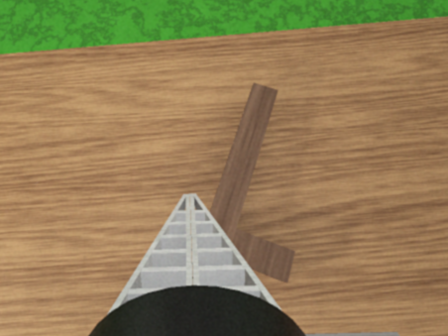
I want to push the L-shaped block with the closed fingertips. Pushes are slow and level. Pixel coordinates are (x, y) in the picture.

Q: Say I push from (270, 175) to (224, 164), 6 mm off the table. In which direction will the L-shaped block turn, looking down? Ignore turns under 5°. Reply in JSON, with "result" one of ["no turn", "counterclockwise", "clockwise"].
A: {"result": "counterclockwise"}
